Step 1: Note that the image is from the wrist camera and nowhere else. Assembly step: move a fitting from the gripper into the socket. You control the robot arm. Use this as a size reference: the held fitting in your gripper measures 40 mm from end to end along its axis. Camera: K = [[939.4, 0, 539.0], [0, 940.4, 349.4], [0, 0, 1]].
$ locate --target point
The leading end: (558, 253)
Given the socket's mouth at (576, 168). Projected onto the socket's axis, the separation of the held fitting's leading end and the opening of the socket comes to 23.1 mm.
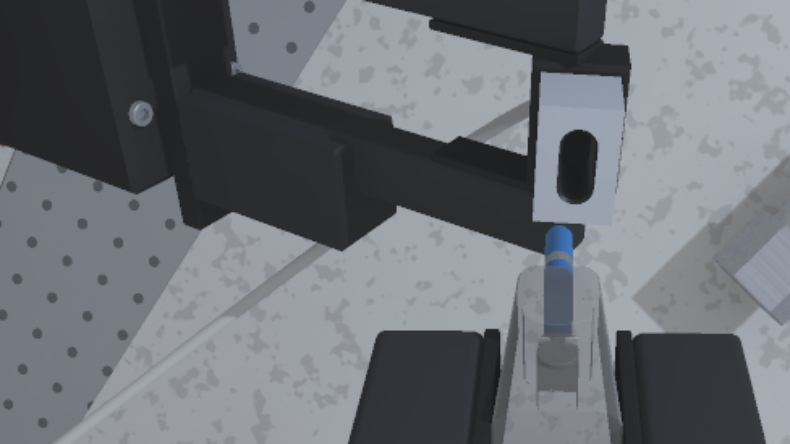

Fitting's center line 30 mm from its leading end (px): (557, 399)
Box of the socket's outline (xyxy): [559, 132, 594, 201]
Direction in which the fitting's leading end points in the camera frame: [0.02, -0.61, 0.79]
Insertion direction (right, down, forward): [0.02, -0.61, 0.79]
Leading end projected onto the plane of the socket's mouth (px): (559, 173)
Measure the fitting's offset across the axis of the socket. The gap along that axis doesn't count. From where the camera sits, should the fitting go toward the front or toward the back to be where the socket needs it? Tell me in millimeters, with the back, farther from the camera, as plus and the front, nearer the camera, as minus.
-0.9 mm
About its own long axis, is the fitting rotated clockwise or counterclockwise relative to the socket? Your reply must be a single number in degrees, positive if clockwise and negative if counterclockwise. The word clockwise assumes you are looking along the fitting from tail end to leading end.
-3
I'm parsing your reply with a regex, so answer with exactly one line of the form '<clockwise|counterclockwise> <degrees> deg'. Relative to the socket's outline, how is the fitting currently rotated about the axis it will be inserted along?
counterclockwise 3 deg
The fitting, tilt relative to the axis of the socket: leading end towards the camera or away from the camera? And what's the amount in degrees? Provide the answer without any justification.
0 degrees
